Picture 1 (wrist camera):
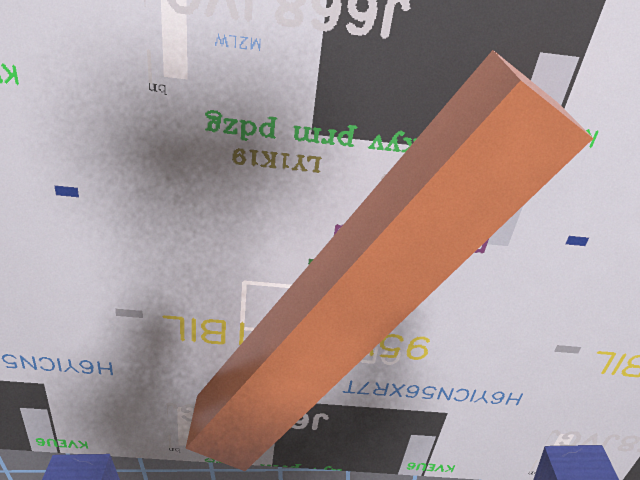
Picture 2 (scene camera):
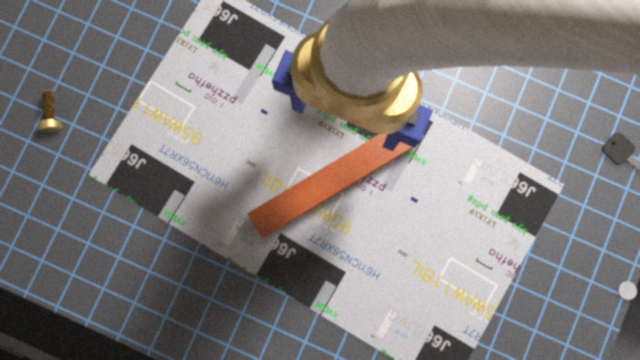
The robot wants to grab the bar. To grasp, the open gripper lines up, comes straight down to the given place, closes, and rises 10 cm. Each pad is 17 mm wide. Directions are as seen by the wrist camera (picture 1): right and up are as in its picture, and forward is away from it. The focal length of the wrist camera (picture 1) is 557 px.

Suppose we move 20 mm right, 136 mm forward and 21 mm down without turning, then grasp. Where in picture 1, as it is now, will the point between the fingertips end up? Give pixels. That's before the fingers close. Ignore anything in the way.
(369, 391)

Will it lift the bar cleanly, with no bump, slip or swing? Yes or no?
No
